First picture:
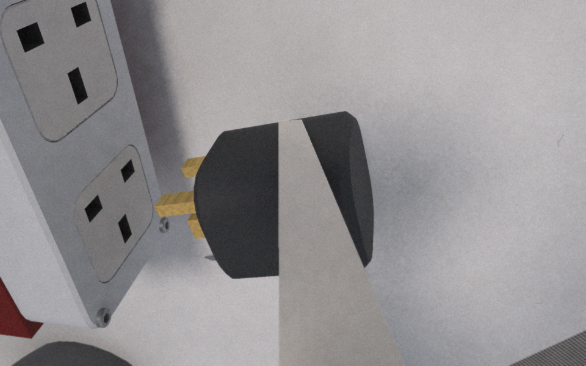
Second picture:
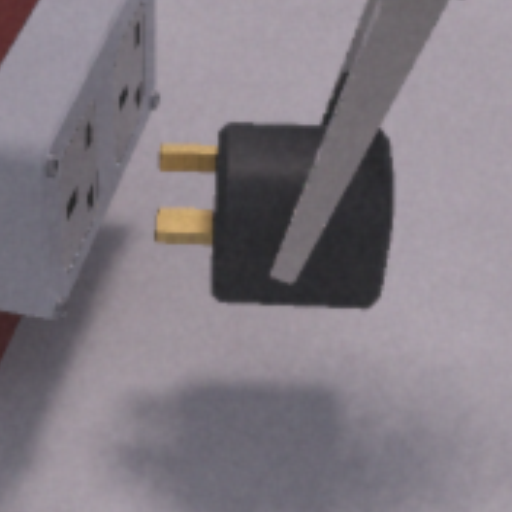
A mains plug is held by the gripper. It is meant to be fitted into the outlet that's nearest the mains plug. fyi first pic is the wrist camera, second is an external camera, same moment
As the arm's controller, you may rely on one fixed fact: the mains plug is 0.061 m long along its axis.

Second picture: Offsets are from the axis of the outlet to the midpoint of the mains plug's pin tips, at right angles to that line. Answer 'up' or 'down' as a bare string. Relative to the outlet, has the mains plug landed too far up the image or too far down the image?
down

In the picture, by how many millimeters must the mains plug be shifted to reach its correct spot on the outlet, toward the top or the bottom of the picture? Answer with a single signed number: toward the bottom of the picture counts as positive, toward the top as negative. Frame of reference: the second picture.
-3.0 mm

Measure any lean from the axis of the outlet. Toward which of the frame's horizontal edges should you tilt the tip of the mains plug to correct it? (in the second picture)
Toward the top edge

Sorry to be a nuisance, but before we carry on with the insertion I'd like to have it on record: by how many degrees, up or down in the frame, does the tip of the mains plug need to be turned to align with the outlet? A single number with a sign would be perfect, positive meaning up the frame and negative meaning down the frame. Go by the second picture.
+6.4°

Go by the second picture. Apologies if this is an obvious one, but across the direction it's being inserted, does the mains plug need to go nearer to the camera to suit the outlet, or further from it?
nearer

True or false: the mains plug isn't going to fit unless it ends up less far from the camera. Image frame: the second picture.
True

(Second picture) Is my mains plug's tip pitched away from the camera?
No.

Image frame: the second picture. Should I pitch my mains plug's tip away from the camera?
Yes.
